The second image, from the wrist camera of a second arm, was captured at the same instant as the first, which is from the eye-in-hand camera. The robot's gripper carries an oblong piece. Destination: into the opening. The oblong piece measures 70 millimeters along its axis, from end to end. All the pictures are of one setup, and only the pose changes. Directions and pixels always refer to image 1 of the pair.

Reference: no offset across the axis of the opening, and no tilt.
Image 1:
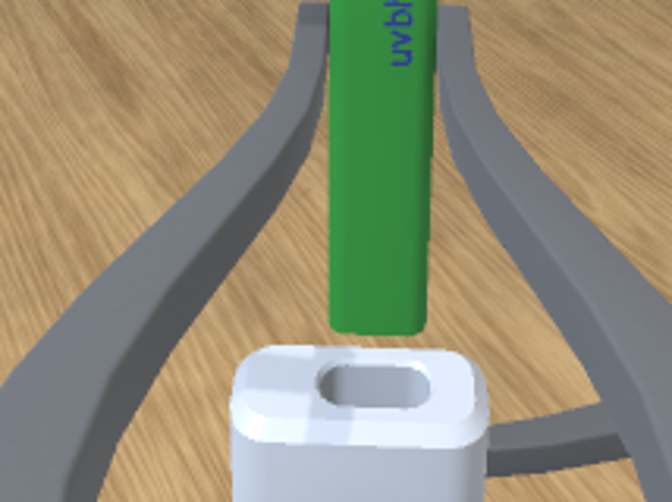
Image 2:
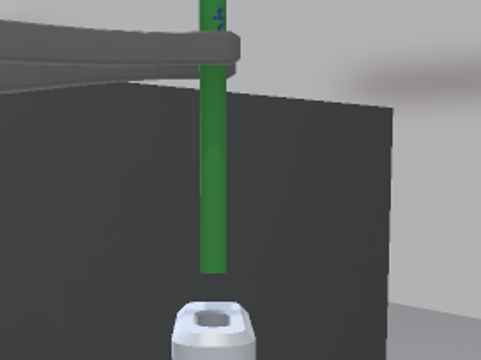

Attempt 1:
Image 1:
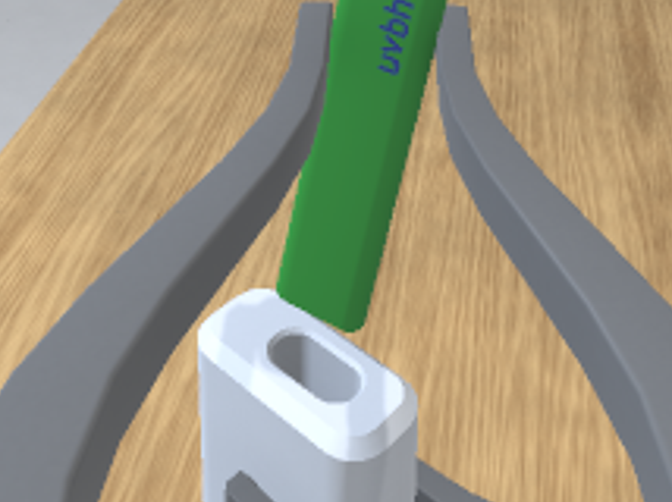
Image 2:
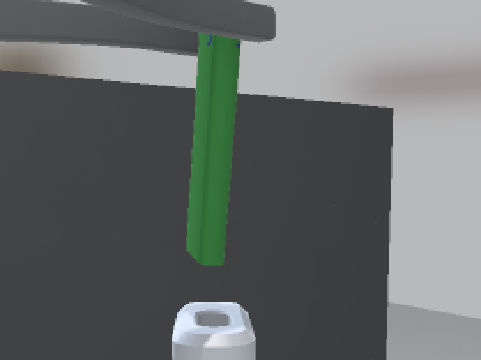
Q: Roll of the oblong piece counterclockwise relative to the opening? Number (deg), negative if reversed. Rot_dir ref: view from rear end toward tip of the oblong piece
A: 18

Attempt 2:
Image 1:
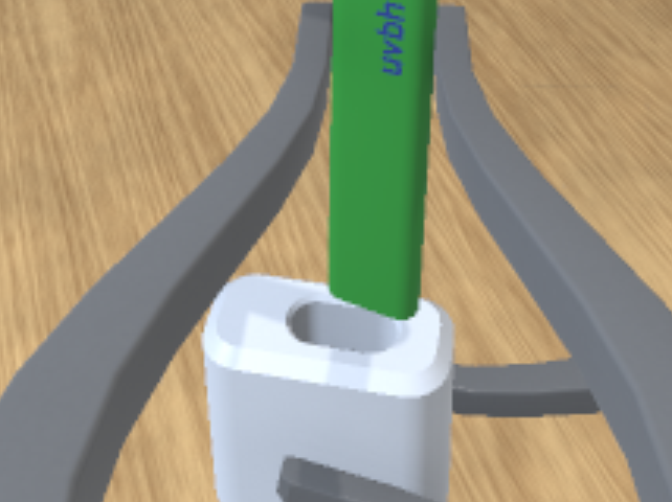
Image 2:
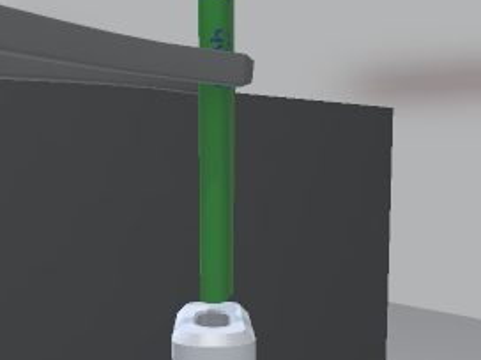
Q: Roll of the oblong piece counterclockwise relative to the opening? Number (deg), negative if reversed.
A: -12
